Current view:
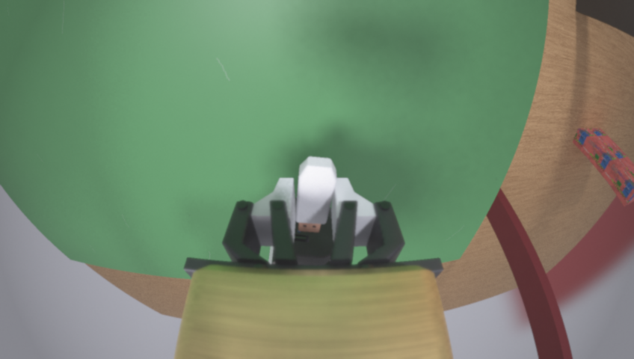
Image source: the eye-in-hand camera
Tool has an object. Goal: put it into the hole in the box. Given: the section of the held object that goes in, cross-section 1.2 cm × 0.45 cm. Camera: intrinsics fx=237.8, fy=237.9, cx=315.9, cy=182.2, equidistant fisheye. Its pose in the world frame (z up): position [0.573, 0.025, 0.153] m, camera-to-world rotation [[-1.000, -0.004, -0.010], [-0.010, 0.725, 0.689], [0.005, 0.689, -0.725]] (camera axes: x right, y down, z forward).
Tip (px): (308, 228)
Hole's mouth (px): (298, 237)
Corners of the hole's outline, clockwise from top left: (289, 233), (308, 235), (308, 242), (288, 239)
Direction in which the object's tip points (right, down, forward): [-0.12, 0.71, 0.69]
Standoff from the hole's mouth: 10.5 mm
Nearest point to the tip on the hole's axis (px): (301, 228)
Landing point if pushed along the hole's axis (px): (305, 238)
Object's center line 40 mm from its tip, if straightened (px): (324, 179)
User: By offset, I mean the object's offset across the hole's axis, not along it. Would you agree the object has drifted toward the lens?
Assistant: No
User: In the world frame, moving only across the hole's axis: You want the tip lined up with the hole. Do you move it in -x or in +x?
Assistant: +x
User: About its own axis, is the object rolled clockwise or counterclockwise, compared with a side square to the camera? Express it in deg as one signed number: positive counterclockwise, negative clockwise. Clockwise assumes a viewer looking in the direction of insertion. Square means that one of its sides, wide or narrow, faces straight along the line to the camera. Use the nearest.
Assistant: 6.7
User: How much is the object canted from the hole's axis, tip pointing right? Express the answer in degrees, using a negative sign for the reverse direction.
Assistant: 4.9
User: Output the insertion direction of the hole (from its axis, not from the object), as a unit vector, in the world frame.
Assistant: [0.20, 0.98, 0.00]
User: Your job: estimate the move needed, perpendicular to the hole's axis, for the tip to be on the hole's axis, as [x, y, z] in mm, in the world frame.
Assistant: [4.1, -0.8, 0.3]
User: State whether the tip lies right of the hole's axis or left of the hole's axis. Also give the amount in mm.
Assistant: Right, 4.1 mm
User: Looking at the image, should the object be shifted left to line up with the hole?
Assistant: Yes
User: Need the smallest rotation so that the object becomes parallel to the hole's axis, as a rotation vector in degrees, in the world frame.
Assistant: [0, 0, -5]
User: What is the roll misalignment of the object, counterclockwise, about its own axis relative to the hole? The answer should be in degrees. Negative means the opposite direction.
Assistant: 0.0
